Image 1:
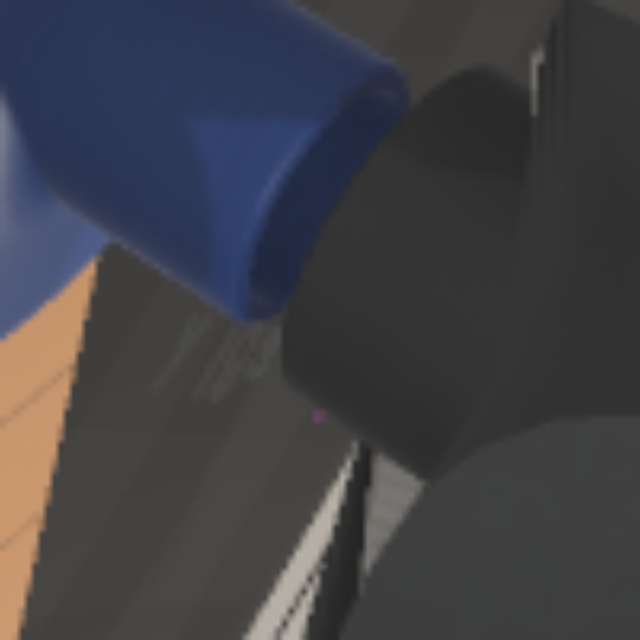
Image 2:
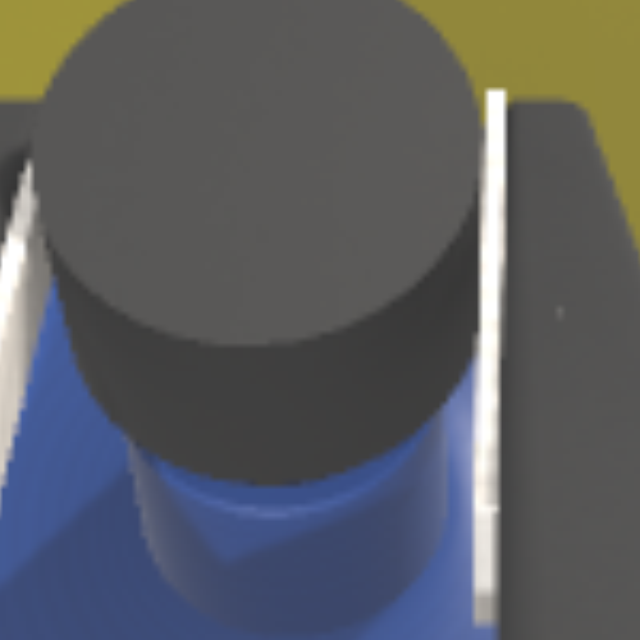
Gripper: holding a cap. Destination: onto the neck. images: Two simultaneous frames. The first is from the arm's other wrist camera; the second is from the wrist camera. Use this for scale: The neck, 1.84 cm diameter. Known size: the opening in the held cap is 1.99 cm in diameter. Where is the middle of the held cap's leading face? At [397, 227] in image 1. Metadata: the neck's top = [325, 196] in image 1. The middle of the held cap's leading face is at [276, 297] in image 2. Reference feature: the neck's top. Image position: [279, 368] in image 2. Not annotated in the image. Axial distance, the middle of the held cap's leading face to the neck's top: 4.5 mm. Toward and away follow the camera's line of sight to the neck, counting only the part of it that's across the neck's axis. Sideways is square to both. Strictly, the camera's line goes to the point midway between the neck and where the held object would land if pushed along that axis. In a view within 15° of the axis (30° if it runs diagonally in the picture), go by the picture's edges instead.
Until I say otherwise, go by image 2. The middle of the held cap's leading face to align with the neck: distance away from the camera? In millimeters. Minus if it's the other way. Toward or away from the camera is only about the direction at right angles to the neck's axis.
-1.9

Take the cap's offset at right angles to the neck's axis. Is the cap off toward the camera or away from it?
away

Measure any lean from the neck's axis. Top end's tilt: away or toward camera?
toward

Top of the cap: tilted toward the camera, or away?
Toward
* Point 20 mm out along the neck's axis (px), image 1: [593, 366]
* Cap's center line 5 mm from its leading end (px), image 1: [461, 270]
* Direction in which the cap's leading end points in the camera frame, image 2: [0.00, 0.55, 0.83]
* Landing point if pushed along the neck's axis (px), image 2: [281, 339]
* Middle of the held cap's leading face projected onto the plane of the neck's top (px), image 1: [339, 191]

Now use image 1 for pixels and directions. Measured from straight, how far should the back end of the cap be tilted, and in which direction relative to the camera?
2°, away from the camera

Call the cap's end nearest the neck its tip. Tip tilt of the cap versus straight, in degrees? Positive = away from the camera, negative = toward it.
+2°
